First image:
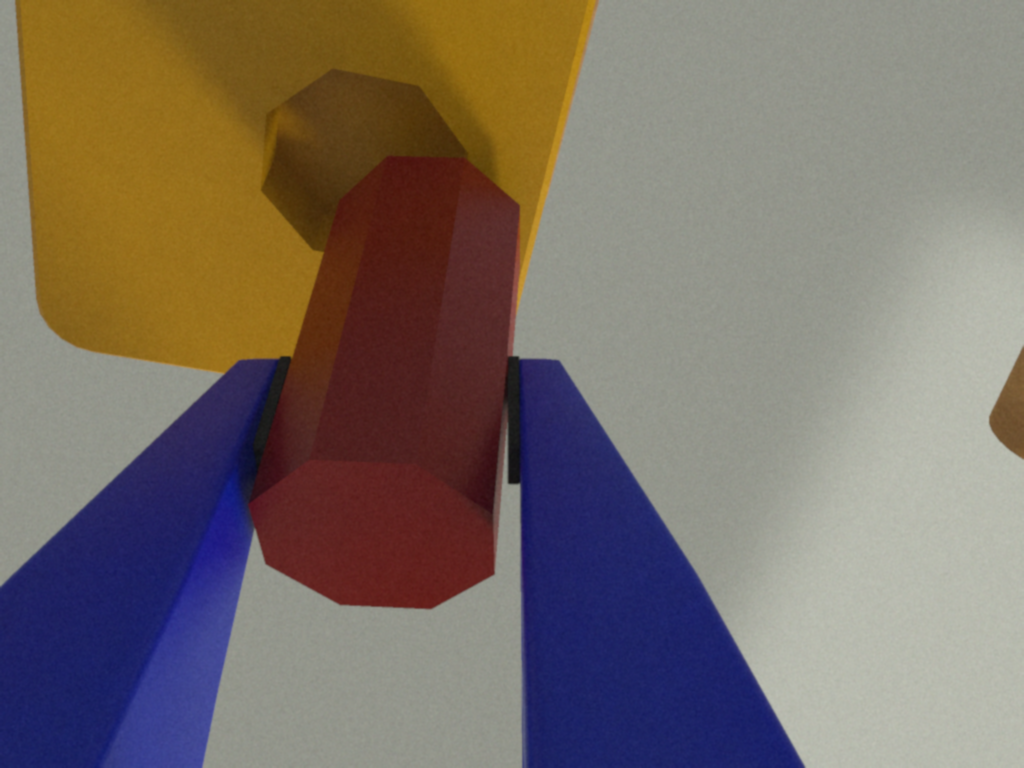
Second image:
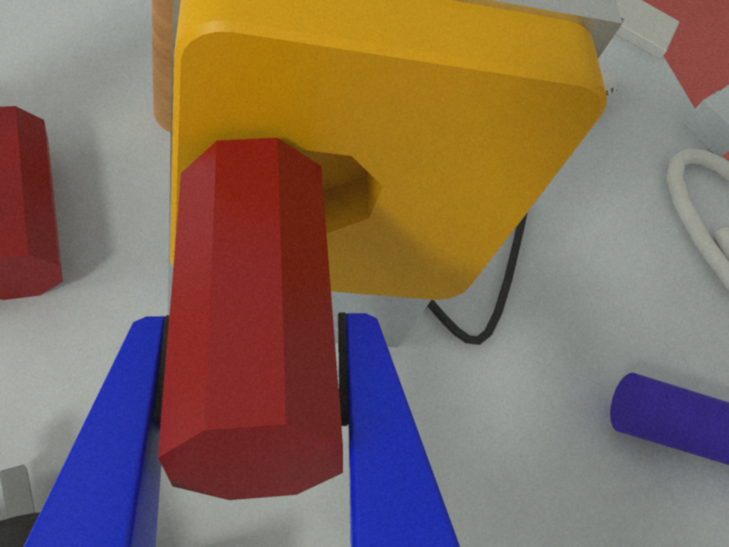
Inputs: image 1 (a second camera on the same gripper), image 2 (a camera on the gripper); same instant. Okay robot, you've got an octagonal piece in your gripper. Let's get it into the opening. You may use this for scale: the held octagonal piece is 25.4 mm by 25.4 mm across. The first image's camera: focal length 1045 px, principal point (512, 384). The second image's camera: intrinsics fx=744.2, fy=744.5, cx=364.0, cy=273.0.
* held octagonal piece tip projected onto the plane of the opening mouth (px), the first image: (433, 220)
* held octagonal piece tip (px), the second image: (254, 189)
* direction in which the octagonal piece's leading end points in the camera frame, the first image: [0.06, -0.70, 0.71]

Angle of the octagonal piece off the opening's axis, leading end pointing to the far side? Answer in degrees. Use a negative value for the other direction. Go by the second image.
8

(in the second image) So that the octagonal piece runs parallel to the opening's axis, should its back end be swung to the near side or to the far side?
far side
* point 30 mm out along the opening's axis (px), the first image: (334, 281)
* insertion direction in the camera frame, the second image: [-0.03, -0.88, 0.48]
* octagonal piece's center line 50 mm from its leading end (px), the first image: (380, 508)
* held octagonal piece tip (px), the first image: (431, 233)

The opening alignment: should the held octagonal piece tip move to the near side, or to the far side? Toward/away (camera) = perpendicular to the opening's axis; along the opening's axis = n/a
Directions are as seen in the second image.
far side

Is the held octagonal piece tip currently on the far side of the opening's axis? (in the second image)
no
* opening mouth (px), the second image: (307, 195)
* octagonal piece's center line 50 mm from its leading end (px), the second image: (254, 437)
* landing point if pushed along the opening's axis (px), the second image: (255, 172)
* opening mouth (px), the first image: (363, 172)
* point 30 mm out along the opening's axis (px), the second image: (306, 333)
